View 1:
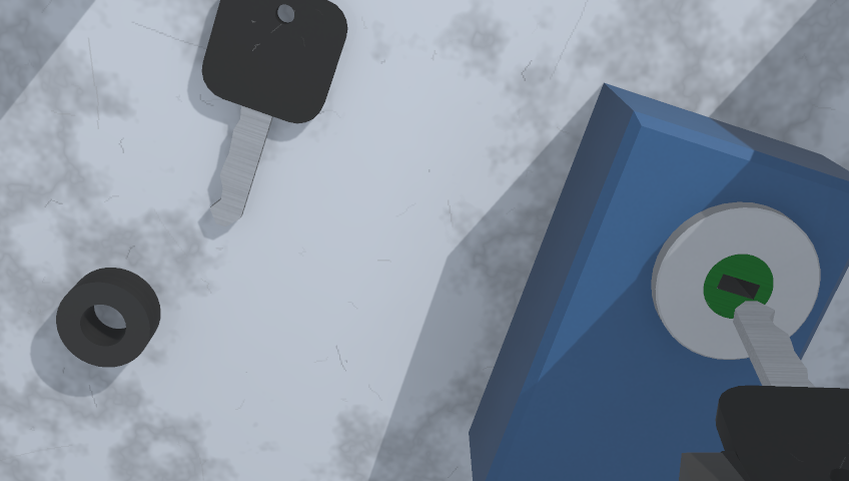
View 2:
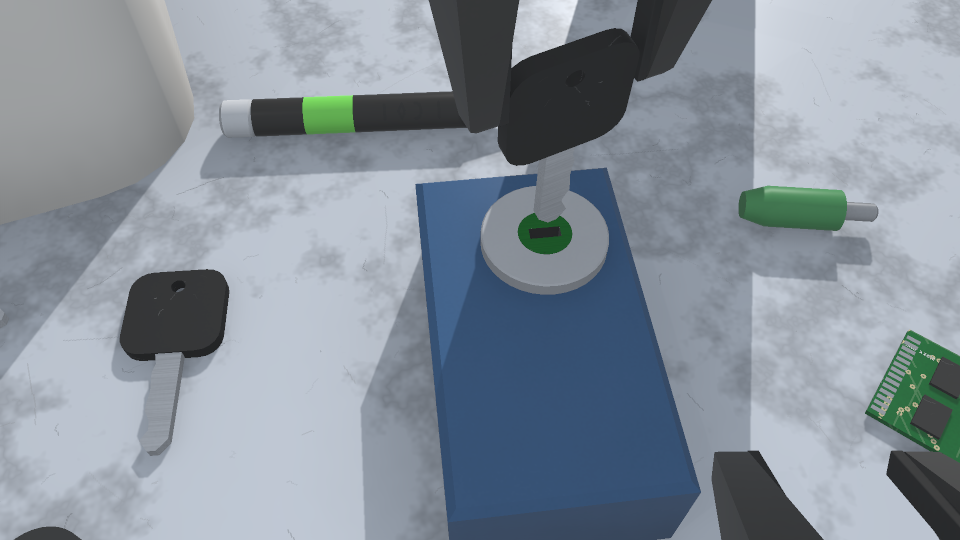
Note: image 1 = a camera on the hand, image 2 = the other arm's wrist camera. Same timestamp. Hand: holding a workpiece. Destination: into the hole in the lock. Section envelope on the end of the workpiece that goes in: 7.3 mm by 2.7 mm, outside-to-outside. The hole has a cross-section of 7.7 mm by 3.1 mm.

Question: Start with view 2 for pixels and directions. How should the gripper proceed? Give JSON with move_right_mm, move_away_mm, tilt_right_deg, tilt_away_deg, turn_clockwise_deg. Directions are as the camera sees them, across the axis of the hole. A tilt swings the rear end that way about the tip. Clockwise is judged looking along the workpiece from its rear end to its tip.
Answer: {"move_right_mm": -0.6, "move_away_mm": 1.0, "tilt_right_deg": -1, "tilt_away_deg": 8, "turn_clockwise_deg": 18}
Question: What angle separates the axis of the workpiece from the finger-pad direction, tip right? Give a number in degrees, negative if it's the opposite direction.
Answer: 3.4
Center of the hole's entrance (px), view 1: (738, 286)
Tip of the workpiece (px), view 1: (750, 307)
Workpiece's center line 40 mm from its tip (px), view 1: (821, 447)
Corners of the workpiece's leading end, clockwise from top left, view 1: (745, 301), (757, 301), (755, 314), (743, 313)
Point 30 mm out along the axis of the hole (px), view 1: (798, 357)
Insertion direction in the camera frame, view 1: [0.00, -0.33, 0.94]
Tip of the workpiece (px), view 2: (549, 216)
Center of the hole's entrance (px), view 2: (544, 232)
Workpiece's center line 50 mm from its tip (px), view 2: (571, 67)
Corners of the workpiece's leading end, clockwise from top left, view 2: (542, 213), (550, 210), (556, 219), (547, 222)
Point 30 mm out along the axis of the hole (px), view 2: (555, 144)
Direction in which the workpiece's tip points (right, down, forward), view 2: [0.00, 0.47, 0.88]
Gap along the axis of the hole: 7.4 mm
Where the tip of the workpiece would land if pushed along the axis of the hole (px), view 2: (546, 235)
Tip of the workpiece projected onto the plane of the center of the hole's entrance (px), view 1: (737, 292)
